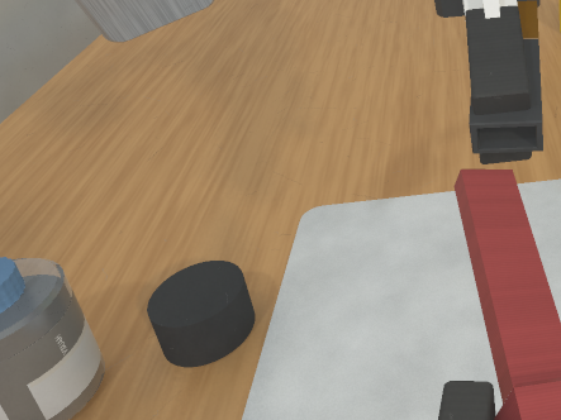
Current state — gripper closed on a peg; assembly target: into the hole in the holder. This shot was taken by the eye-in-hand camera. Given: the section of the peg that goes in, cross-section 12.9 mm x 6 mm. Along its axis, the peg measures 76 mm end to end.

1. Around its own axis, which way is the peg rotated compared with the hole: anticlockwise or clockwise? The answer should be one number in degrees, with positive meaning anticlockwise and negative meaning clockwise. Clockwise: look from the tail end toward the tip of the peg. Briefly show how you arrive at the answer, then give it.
Across its tip, its midline runs from x=460, y=174 to x=504, y=175
Matched to the hole, that would run from x=459, y=180 to x=505, y=169
So it's rolled about 21° clockwise
Answer: -21
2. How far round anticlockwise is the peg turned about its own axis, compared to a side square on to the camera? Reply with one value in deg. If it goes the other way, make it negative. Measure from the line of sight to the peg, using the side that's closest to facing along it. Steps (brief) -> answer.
Across its tip, its midline runs from x=460, y=174 to x=504, y=175
Square to the camera, that would run from x=459, y=181 to x=505, y=168
So it's rolled about 26° clockwise
Answer: -26
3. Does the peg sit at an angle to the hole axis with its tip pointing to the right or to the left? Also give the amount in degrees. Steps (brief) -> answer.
Tip at x=482, y=175
50 mm back along its center line: x=540, y=387
If it were straight, that would be at x=472, y=396
The difference has a component of 67.8 px to the right
At about 5.55 px/mm, that's 67.8 / 5.55 = 12.2 mm
Its tail end leans asin(12.2 / 50) = 14° that way, so its tip points to the left
Answer: Left, 14°
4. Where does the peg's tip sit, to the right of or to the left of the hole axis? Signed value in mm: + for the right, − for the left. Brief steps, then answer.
Tip at x=482, y=175, hole at x=506, y=138
Gap along the axis ≈ 12.4 mm
Pushed straight in, it lands at x=484, y=136
Its miss has a component of 22.5 px to the left
Scale that way ≈ 3.96 px/mm
Offset = 22.5 / 3.96 = 5.7 mm
Answer: -5.7
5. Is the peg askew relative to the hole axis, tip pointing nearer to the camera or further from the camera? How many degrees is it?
0°
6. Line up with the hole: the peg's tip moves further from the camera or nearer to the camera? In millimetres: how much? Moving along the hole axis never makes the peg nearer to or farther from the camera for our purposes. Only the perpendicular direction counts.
Further, 0.7 mm
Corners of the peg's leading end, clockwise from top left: x=462, y=168, x=506, y=169, x=501, y=180, x=458, y=180
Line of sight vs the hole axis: 48°
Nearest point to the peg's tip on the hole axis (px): x=506, y=177
